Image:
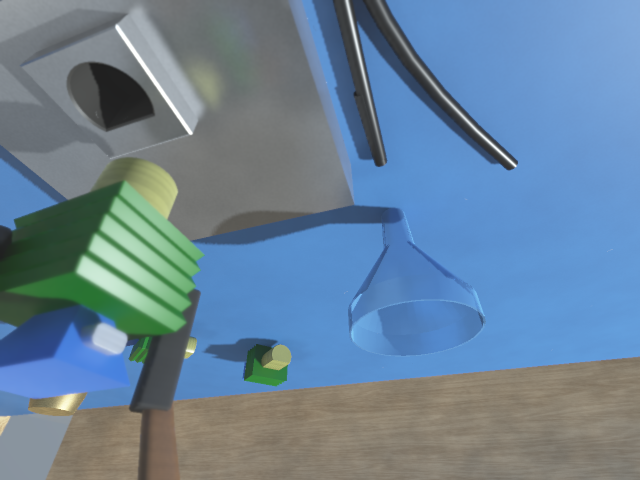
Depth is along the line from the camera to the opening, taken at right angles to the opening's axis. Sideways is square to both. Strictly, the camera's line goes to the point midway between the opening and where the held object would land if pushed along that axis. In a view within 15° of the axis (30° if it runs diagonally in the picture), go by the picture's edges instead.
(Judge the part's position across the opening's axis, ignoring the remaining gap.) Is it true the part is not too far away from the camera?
No
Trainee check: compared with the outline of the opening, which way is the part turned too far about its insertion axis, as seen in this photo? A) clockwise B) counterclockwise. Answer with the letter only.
B
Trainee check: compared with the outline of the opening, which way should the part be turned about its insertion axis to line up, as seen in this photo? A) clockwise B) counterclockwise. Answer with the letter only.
A
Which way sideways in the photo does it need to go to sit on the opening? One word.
left
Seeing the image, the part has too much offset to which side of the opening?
The right
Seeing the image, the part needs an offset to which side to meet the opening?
The left
